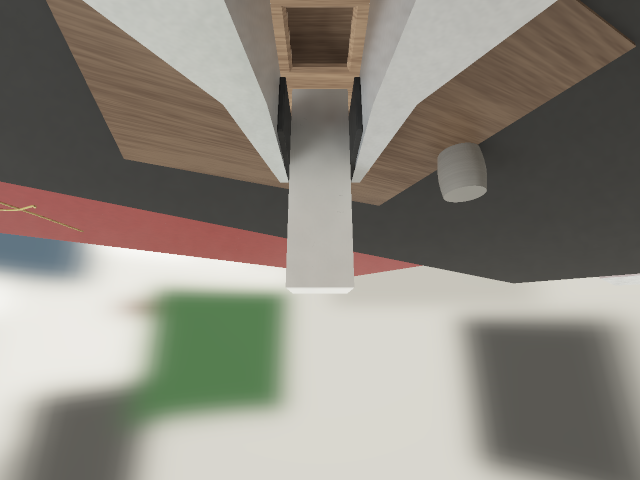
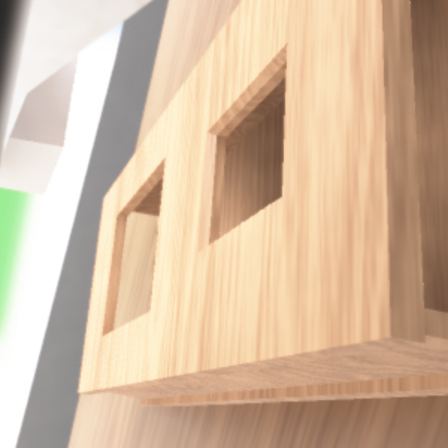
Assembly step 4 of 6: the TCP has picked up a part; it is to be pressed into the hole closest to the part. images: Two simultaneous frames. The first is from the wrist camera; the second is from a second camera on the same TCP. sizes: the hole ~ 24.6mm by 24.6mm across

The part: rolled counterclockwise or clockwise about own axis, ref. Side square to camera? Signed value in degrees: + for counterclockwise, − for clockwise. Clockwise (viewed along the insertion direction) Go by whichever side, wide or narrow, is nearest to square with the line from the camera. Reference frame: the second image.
32
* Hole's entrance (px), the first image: [319, 43]
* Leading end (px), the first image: [320, 108]
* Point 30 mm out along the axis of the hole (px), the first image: [319, 104]
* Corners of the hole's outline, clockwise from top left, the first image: [285, 10], [353, 10], [347, 69], [292, 69]
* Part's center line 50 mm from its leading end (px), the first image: [320, 237]
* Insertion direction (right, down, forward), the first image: [0.00, -0.96, 0.27]
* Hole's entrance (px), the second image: [237, 158]
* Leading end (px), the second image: [61, 127]
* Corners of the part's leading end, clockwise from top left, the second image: [79, 49], [64, 147], [44, 195], [58, 111]
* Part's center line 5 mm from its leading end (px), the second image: [34, 122]
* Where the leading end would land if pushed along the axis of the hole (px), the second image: [238, 158]
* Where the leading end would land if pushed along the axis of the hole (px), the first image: [320, 42]
